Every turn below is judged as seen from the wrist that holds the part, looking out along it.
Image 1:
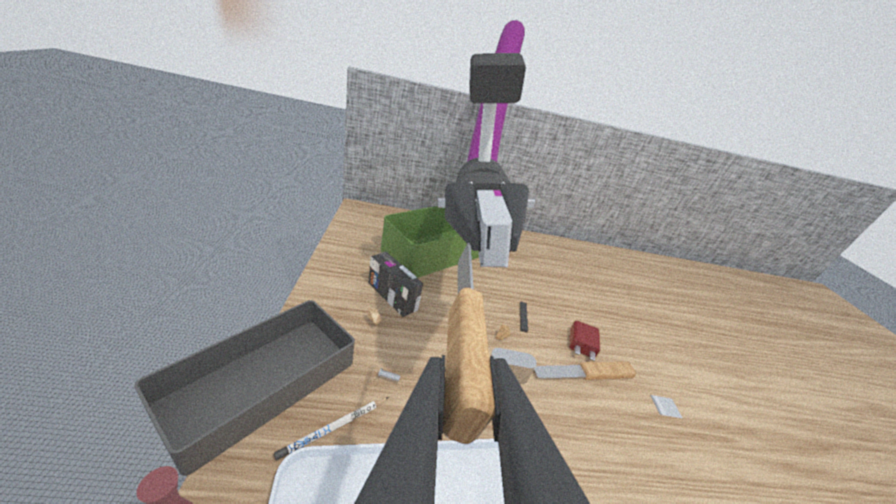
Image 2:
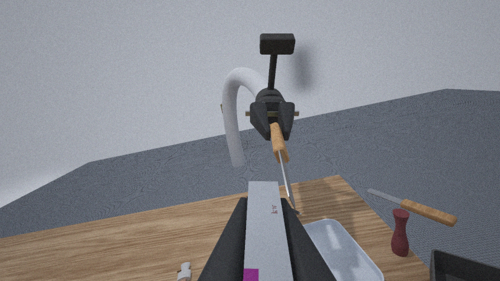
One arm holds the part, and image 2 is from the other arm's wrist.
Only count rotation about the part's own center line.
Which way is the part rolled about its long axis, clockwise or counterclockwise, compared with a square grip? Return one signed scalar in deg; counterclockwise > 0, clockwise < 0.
-24
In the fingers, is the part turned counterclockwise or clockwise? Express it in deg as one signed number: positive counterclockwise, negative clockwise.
-24
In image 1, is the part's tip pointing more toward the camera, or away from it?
Away
